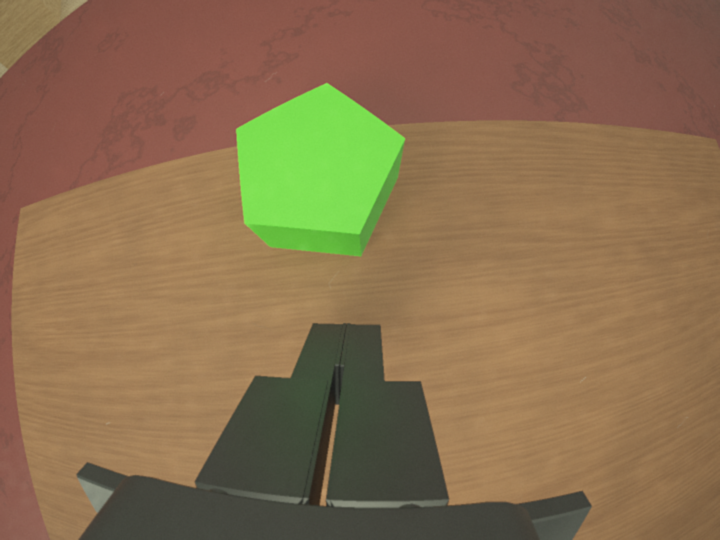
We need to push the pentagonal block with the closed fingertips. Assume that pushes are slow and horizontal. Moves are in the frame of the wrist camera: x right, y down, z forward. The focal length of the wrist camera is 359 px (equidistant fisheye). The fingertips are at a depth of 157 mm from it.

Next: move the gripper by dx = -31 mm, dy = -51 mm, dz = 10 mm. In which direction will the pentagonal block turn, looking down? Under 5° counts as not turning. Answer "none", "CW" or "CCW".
CW

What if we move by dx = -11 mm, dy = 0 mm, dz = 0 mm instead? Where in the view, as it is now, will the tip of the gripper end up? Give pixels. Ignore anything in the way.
(323, 339)

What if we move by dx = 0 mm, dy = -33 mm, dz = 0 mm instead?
(347, 265)

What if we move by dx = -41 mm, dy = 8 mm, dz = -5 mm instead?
(255, 356)

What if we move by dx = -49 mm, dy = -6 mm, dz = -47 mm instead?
(196, 345)
